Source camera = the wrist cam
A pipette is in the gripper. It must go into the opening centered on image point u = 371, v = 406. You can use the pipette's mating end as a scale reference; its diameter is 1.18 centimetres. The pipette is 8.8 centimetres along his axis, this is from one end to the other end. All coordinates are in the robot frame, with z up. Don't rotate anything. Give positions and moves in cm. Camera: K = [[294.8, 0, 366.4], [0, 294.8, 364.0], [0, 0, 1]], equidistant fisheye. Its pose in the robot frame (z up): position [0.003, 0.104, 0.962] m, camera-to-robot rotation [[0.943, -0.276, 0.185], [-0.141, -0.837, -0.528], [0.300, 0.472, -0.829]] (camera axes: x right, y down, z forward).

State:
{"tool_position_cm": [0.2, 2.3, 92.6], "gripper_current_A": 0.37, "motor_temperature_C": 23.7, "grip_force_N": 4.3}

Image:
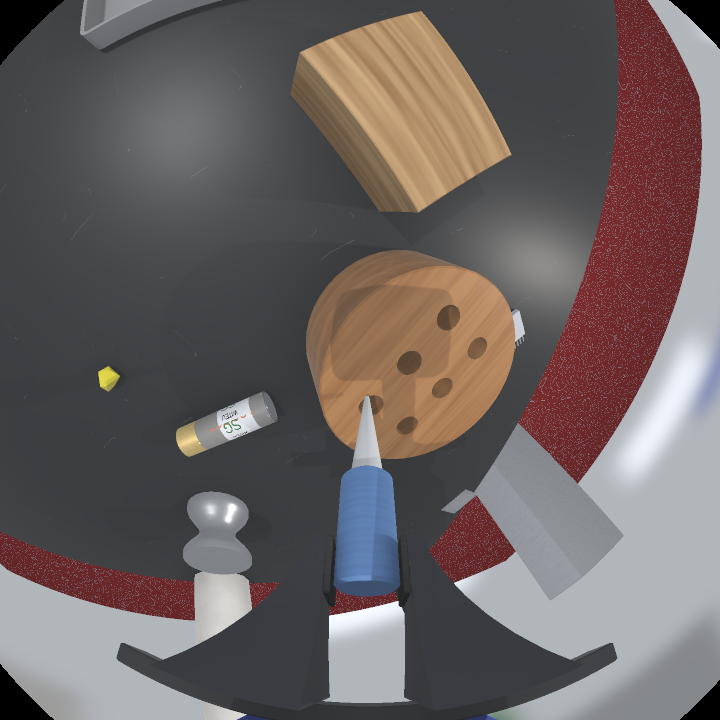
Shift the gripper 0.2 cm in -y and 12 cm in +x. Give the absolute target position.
[12.2, 2.1, 92.6]

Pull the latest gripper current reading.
0.37 A

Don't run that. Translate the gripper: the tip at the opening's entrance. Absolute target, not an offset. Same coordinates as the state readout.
[0.5, 1.2, 92.0]
